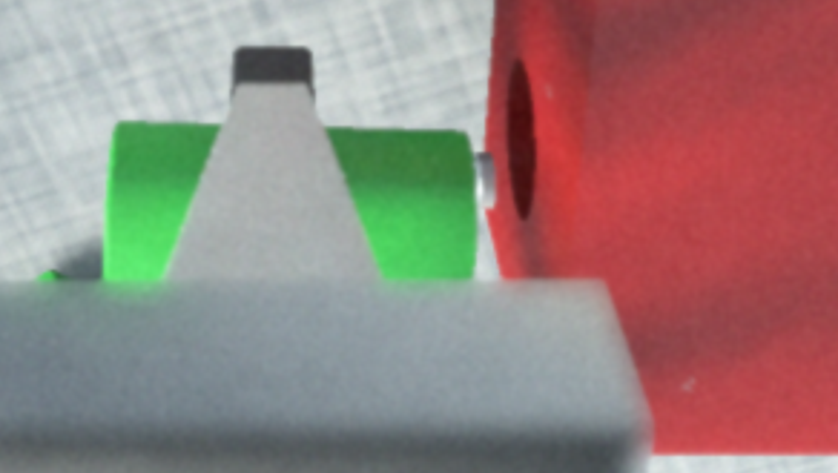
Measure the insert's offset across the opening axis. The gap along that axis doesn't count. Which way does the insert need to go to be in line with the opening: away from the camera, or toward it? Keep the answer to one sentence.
It needs to go away from the camera.

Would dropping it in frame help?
No

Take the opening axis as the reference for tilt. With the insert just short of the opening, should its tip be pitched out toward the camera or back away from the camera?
Out toward the camera
